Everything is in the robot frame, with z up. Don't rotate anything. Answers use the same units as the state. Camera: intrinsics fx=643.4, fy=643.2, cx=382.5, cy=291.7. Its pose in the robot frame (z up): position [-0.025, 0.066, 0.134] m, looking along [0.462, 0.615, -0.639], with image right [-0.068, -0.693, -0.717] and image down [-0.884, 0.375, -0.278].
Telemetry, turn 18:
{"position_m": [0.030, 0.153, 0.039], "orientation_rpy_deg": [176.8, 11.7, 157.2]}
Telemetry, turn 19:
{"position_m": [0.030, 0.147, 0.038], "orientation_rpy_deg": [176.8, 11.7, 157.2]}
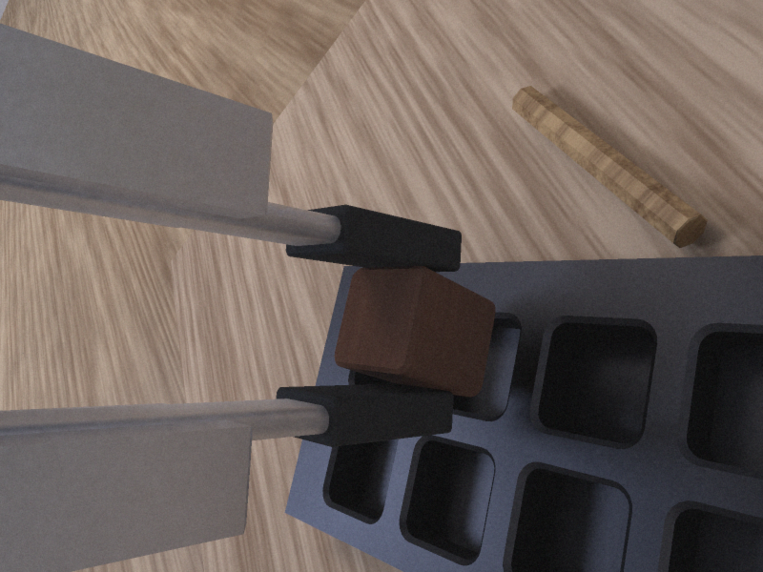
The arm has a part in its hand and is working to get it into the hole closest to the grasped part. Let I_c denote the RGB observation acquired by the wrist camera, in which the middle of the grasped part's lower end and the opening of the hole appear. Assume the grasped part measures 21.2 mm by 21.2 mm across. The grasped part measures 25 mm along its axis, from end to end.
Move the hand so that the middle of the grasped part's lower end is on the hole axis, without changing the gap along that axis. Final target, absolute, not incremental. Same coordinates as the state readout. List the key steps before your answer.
Now at [0.030, 0.147, 0.038]
Move by [0.000, 0.004, 0.000]
x: 0.030 + 0.000 = 0.030
y: 0.147 + 0.004 = 0.151
z: 0.038 + 0.000 = 0.038
So: [0.030, 0.151, 0.038]
